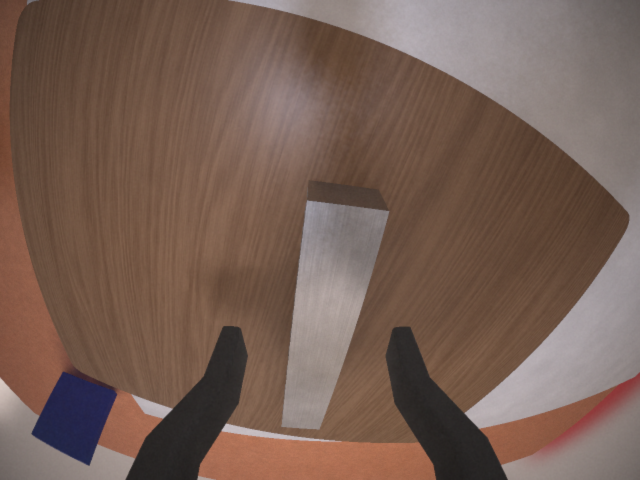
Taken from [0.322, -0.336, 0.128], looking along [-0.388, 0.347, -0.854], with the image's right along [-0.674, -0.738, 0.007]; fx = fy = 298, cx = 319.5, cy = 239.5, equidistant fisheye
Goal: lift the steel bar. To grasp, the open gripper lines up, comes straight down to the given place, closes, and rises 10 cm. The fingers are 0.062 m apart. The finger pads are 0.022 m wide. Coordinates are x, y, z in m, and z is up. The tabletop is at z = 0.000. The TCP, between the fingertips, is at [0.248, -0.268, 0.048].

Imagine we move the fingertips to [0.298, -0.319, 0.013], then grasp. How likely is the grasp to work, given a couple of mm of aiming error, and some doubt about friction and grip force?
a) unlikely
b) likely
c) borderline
a
